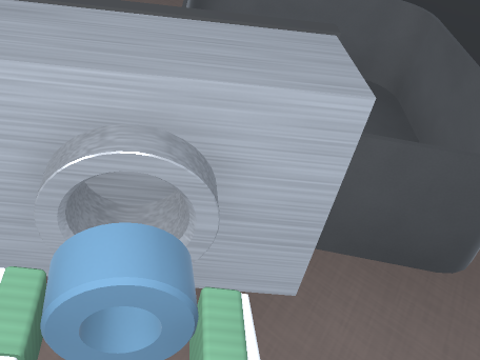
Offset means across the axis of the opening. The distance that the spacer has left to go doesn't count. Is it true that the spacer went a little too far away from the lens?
No
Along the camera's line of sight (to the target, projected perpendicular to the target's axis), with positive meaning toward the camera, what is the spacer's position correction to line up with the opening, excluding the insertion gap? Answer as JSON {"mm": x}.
{"mm": -11.2}
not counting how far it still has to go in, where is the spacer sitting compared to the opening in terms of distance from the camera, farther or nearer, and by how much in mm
nearer, 11.2 mm
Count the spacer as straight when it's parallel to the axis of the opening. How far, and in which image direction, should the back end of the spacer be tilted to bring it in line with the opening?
4° to the left
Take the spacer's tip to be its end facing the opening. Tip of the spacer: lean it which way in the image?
Right
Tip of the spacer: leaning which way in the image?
Left
